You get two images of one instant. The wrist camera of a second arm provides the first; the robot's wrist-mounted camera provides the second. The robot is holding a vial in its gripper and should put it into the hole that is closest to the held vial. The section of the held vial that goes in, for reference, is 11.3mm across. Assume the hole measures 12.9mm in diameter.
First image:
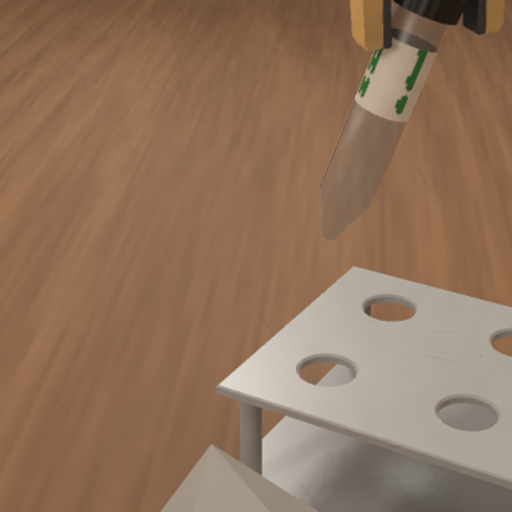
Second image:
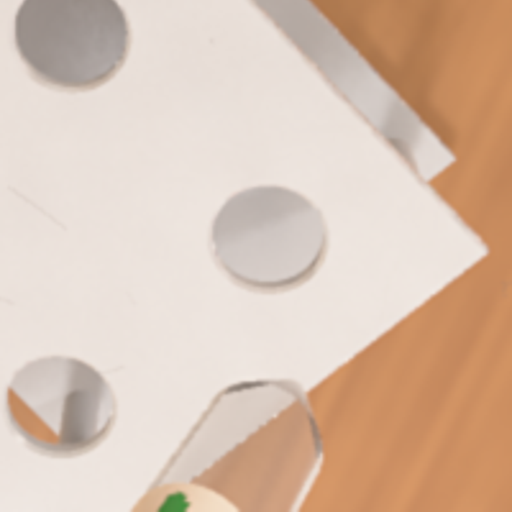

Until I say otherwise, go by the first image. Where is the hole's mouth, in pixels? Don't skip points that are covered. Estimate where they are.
(327, 369)
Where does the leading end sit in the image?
(328, 236)
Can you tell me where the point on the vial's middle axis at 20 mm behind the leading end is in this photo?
(363, 151)
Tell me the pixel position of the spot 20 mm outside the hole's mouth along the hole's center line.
(330, 290)
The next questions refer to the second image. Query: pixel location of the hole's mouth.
(268, 239)
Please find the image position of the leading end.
(291, 393)
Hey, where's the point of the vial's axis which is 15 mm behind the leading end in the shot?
(245, 465)
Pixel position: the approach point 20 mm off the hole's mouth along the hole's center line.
(275, 326)
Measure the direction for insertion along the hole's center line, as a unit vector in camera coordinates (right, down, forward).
[0.08, -0.25, 0.96]
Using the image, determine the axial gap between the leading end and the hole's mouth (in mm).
32.8 mm
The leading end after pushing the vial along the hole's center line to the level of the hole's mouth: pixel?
(276, 239)
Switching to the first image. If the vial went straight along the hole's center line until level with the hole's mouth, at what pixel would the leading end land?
(323, 370)
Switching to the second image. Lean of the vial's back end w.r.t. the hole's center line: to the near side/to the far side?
near side
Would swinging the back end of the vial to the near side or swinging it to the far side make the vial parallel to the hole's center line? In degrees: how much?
far side, 7°
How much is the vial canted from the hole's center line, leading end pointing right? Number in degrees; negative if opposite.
+18
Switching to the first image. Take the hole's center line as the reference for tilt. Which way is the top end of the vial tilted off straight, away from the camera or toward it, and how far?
Away from the camera, 2 degrees
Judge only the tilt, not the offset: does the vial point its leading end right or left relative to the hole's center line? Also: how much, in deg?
left, 19°
